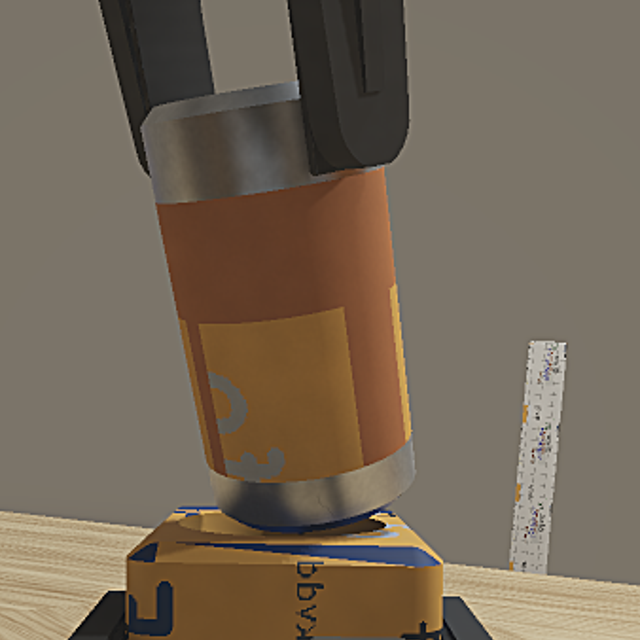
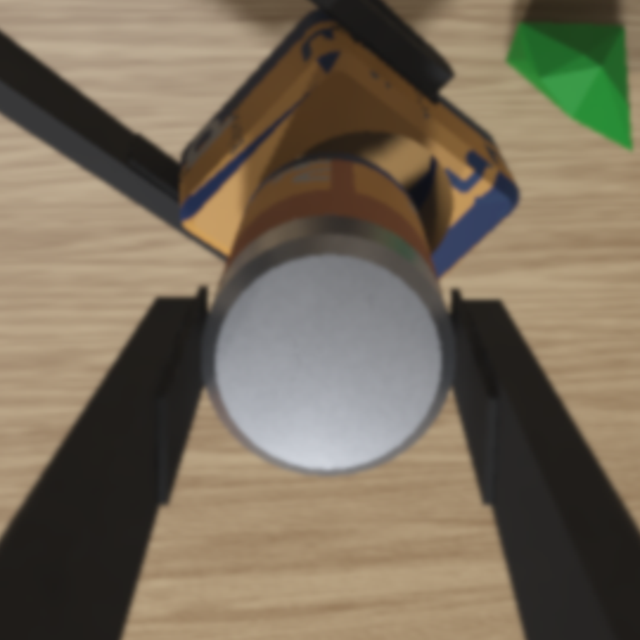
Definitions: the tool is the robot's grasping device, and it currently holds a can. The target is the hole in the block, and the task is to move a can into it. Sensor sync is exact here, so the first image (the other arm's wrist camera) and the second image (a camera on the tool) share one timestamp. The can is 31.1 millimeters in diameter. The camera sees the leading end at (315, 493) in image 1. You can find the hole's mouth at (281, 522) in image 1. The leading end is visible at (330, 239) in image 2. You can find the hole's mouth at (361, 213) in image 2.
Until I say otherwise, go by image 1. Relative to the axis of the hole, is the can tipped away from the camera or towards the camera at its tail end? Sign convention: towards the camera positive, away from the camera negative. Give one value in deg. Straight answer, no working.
18
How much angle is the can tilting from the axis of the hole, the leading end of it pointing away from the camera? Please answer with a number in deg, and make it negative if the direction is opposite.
18
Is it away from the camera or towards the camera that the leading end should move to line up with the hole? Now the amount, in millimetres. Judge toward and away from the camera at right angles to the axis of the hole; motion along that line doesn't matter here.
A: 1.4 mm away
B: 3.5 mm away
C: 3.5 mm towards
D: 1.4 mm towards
B
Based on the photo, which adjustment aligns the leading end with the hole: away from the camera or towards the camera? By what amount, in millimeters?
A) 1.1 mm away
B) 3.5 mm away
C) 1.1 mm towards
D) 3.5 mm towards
B
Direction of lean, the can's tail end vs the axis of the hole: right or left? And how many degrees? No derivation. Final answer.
9 deg left
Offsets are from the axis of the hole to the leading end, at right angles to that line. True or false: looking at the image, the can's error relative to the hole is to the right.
True
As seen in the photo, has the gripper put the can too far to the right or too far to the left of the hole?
It has put it too far to the right.
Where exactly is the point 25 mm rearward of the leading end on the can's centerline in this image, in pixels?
(291, 335)
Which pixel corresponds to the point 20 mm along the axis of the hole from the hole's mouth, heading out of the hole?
(283, 396)
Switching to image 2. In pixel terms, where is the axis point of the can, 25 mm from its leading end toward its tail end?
(330, 282)
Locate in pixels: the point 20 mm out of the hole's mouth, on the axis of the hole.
(379, 280)
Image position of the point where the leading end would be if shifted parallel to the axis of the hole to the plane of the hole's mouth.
(327, 223)
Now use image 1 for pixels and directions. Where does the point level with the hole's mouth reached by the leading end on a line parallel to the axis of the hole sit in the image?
(315, 525)
